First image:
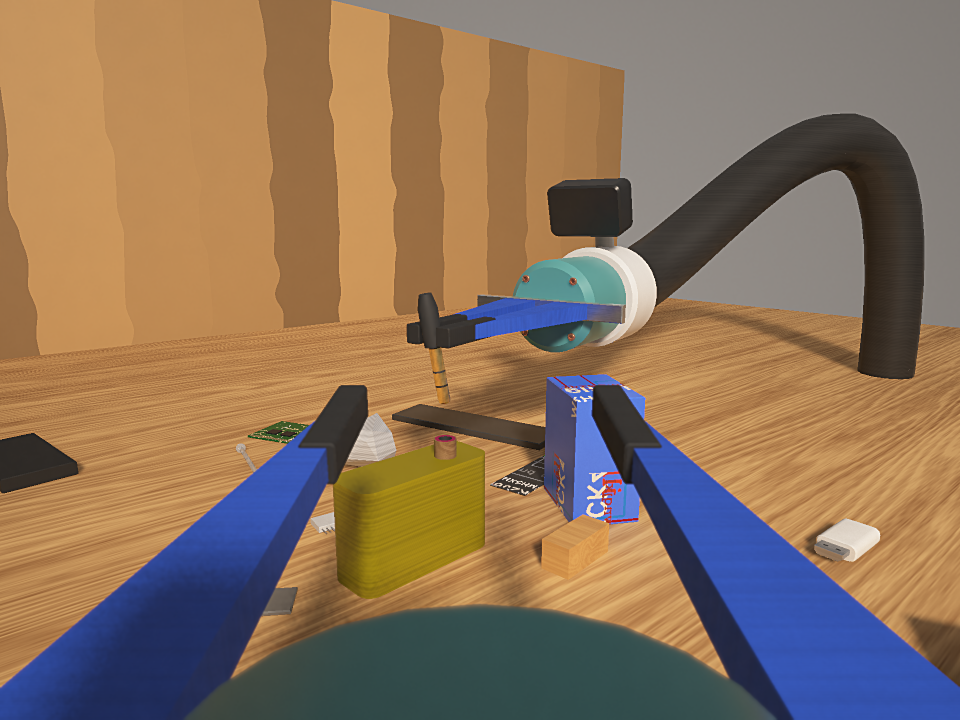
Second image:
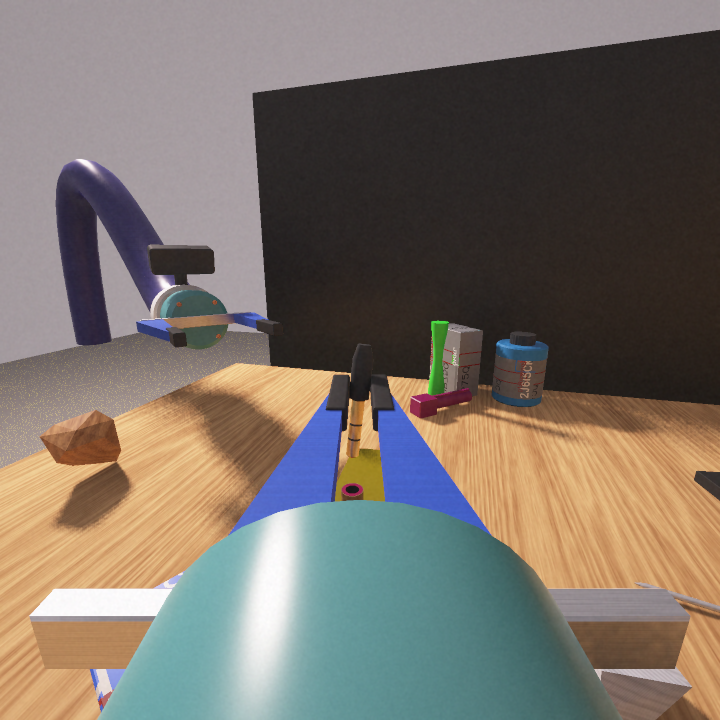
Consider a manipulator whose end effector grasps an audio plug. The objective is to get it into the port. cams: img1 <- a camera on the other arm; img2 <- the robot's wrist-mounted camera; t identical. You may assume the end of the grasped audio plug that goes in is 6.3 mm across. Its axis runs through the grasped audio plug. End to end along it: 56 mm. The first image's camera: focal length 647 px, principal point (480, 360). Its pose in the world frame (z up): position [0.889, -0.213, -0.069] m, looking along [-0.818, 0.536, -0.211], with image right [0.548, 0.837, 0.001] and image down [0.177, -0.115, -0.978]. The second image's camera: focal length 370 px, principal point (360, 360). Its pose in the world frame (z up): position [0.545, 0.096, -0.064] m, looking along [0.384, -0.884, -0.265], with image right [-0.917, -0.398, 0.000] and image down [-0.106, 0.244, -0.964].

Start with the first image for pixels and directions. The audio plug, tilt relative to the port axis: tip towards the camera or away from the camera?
away

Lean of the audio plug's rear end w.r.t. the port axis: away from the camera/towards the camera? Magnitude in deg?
towards, 2°

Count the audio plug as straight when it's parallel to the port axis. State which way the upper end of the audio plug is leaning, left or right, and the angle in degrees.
Left, 9 degrees

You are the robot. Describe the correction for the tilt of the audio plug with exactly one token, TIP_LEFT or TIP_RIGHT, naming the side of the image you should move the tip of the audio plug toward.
TIP_LEFT
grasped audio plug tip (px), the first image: (444, 402)
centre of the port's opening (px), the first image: (445, 438)
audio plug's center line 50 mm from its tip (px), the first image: (427, 306)
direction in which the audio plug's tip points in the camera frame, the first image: [0.16, 0.96, 0.25]
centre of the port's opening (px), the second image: (352, 489)
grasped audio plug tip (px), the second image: (352, 456)
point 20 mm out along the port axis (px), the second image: (352, 454)
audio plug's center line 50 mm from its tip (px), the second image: (363, 357)
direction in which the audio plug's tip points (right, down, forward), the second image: [-0.11, 0.98, 0.14]
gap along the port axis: 19.1 mm
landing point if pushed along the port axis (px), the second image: (352, 489)
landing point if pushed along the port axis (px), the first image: (445, 438)
